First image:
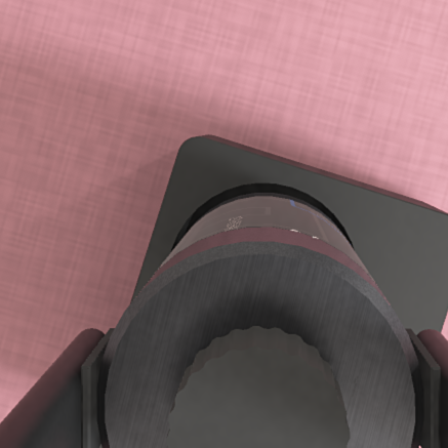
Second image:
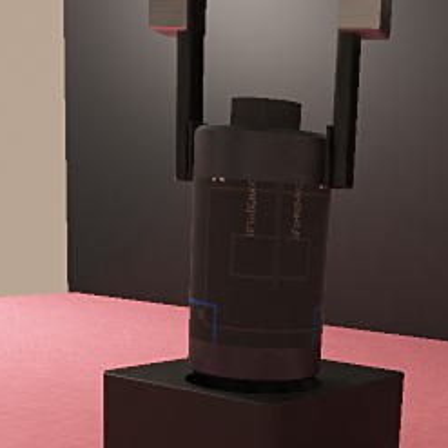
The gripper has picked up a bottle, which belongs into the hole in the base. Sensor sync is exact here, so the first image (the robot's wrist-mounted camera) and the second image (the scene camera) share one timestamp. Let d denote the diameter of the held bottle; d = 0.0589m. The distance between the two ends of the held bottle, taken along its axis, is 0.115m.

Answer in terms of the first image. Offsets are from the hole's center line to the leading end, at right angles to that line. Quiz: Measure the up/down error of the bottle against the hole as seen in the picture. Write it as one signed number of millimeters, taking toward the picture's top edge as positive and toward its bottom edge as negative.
-1.2 mm
